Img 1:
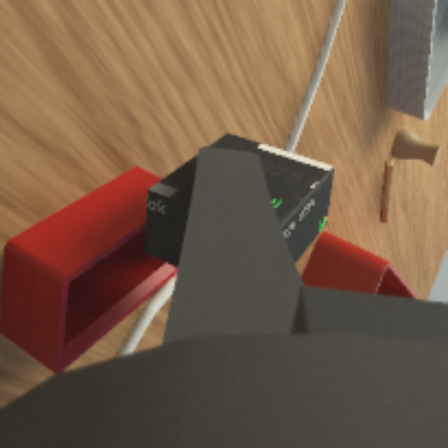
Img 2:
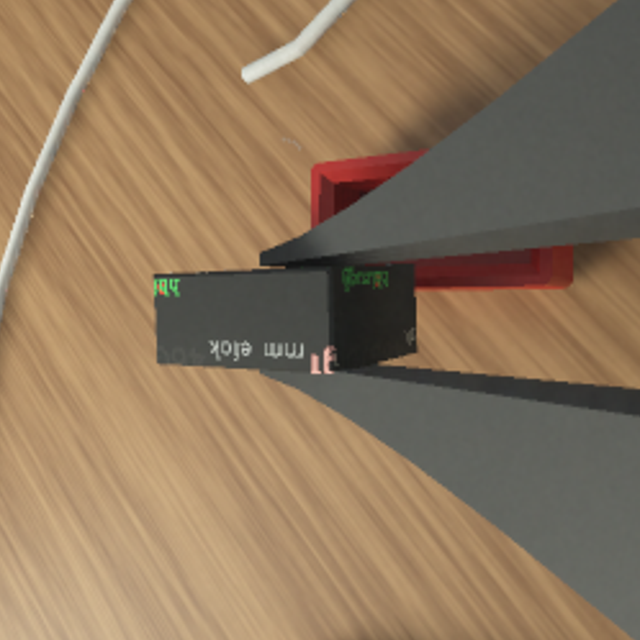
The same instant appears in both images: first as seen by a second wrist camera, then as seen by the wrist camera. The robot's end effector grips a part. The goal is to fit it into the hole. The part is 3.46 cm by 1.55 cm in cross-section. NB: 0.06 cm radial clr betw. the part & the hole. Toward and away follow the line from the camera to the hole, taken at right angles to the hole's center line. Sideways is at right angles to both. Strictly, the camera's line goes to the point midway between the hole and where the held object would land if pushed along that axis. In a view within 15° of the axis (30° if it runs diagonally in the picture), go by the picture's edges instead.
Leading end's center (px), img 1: (187, 187)
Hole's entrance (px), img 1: (129, 275)
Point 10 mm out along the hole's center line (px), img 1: (165, 296)
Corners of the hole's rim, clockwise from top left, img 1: (75, 286), (181, 209), (172, 266), (69, 352)
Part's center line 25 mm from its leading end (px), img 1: (283, 223)
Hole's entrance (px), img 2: (420, 218)
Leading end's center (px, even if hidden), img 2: (329, 307)
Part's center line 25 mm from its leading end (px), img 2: (251, 318)
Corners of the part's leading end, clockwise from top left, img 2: (254, 272), (413, 266), (415, 349), (256, 343)
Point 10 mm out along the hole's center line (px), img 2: (398, 212)
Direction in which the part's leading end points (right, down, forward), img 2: [0.62, -0.07, 0.78]
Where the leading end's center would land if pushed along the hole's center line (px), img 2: (332, 308)
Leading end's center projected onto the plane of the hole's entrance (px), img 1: (182, 184)
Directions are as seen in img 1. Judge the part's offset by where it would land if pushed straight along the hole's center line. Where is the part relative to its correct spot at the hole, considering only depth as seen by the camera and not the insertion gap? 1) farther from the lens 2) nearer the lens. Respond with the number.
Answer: 1
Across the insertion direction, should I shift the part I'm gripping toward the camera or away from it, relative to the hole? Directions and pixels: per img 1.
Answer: I should shift it toward the camera.
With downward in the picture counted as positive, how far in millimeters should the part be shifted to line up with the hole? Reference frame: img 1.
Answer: +22.9 mm
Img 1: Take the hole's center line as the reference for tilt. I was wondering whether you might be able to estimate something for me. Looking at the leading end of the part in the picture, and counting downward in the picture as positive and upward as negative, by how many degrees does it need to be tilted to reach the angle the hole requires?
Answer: -5°
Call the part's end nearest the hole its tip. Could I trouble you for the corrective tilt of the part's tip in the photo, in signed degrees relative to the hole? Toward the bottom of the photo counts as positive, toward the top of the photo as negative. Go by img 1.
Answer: -5°
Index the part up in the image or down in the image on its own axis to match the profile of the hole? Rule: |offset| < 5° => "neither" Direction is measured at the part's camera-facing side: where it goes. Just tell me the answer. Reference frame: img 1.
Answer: neither
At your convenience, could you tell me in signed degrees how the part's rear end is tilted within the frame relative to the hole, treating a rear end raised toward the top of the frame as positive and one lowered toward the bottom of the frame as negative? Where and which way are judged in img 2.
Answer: -5°
